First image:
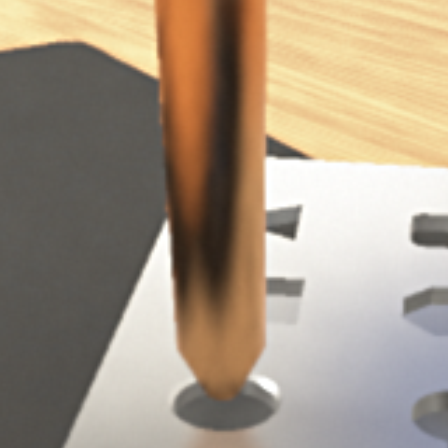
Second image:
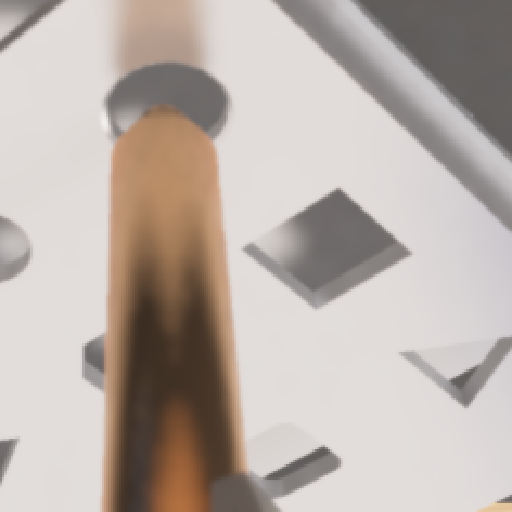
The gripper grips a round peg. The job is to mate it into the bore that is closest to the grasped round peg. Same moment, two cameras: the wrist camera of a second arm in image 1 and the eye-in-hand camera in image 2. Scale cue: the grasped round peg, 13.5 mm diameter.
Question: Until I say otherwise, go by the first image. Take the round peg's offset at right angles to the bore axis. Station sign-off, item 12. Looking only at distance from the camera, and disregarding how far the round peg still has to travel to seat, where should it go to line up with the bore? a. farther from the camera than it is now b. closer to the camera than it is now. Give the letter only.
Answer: a

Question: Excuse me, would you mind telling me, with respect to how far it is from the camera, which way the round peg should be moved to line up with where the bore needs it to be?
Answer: Farther from the camera

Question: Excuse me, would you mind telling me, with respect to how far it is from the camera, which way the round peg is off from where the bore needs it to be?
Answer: Too near the camera
